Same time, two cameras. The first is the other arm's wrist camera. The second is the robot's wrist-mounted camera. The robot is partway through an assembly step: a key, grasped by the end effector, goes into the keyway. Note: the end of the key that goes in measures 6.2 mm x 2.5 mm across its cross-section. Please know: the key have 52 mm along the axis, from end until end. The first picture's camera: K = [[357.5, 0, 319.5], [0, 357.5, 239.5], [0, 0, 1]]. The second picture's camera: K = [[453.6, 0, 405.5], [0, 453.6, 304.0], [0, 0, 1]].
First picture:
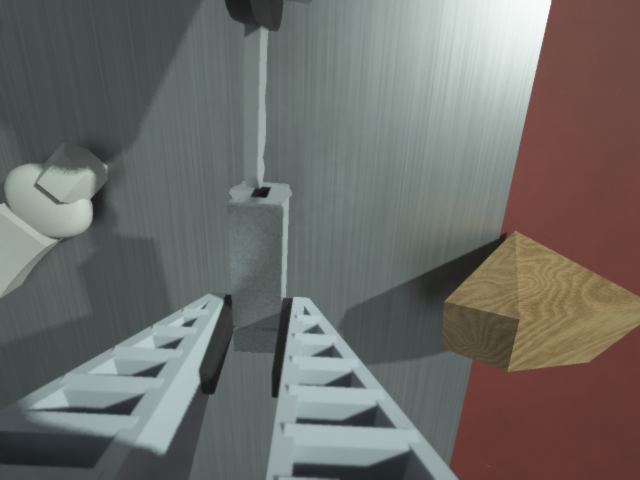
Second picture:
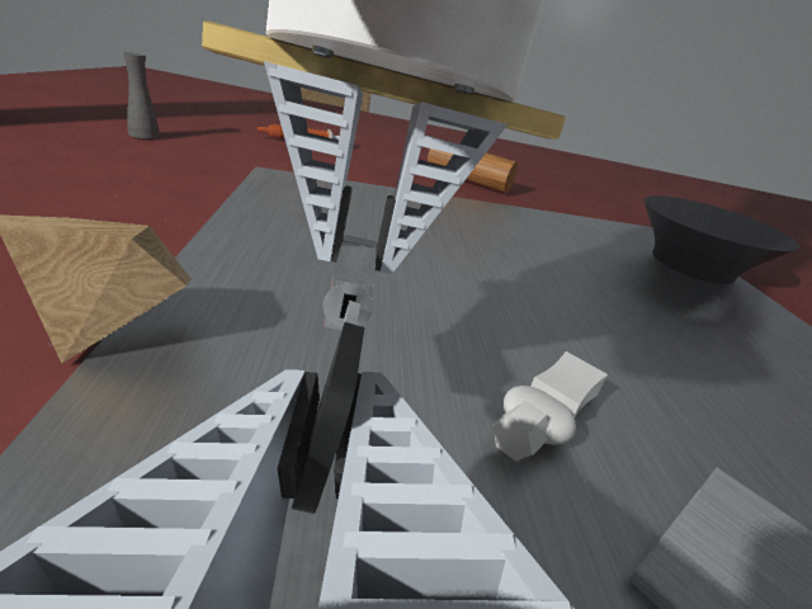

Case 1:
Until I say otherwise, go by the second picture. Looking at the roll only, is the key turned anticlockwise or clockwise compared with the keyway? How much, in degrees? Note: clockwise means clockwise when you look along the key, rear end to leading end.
clockwise, 5°

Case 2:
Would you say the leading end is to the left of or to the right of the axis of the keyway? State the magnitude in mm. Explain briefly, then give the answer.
Leading end at (353, 308), keyway at (348, 306)
Gap along the axis ≈ 1.2 mm
Pushed straight in, it lands at (353, 306)
Its miss has a component of 5.1 px to the right
Scale that way ≈ 4.14 px/mm
Offset = 5.1 / 4.14 = 1.2 mm
Answer: right, 1.2 mm

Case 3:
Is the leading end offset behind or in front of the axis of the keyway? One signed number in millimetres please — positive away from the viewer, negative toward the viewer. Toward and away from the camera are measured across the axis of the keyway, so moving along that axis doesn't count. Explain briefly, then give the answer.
The second picture: leading end at (353, 308), keyway at (348, 306)
The first picture: leading end at (254, 186), keyway at (261, 192)
Let g be the gap along the axis, d the offset away from the second picture's camera, and s the offset to the right in the second picture
s ≈ 1.2 mm
In the second picture it looks 0.1 mm out along the axis: 0.44 g + 0.9 d - 0.01 s = 0.1
In the first picture it looks 1.0 mm out along the axis: 0.95 g + 0.32 d + 0.04 s = 1.0
Solving: g = 1.1 mm, d = -0.4 mm
Answer: -0.4

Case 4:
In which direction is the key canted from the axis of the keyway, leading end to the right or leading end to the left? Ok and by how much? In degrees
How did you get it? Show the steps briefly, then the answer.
Leading end at (353, 308)
50 mm back along its center line: (319, 459)
If it were straight, that would be at (329, 461)
The difference has a component of 10.0 px to the left
At about 7.14 px/mm, that's 10.0 / 7.14 = 1.4 mm
Its rear end leans asin(1.4 / 50) = 2° that way, so its leading end points to the right
Answer: right, 2°

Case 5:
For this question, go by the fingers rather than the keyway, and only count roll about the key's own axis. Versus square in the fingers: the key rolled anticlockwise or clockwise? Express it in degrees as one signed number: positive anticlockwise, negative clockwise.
-16

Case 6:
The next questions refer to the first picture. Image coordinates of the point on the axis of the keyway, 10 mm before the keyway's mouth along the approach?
(261, 140)

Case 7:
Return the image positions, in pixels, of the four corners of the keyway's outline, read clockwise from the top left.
(255, 186), (271, 187), (266, 198), (250, 197)

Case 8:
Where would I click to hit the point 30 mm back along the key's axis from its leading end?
(257, 3)

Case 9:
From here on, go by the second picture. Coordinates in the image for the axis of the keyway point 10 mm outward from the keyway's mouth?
(344, 326)

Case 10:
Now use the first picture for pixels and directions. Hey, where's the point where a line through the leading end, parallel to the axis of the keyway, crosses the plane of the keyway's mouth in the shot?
(254, 192)
